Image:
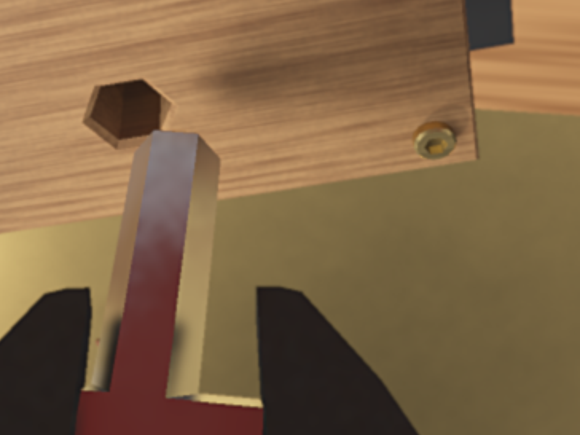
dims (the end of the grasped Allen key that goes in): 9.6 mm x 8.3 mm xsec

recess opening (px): (130, 114)
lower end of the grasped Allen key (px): (177, 151)
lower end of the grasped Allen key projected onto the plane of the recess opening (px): (179, 88)
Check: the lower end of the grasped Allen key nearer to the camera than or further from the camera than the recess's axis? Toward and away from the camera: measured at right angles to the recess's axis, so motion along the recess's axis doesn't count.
nearer
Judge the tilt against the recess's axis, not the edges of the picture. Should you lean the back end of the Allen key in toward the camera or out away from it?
toward
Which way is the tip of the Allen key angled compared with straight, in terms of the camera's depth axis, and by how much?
Toward the camera, 10°
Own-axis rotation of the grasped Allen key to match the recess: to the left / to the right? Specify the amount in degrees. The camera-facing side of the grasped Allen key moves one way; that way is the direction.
11° left
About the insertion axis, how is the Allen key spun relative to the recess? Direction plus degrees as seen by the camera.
CW 11°
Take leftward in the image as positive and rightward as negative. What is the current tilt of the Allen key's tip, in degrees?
-5°
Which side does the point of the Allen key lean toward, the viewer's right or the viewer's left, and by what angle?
The viewer's right, 5°
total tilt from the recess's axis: 11°
